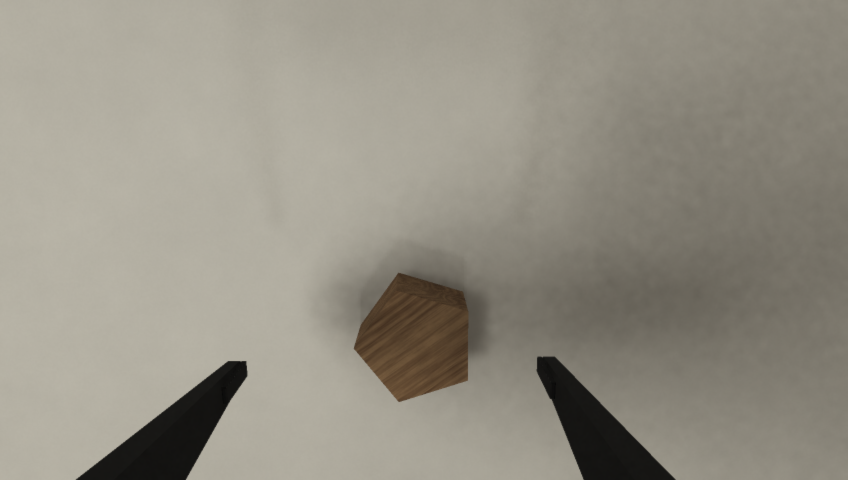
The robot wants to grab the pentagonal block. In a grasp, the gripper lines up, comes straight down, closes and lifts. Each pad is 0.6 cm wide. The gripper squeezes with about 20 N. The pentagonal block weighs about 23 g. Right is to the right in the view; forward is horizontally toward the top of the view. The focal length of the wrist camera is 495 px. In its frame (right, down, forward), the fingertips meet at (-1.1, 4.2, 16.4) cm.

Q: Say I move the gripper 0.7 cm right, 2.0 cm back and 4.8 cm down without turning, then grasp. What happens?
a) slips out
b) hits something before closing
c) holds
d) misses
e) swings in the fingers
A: c

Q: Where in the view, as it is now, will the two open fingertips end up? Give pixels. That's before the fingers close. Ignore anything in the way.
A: (305, 358) and (525, 355)

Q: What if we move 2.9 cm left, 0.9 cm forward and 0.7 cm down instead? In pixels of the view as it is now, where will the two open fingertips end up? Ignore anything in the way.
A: (166, 335) and (448, 331)

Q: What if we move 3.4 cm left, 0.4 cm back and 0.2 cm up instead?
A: (141, 382) and (433, 377)
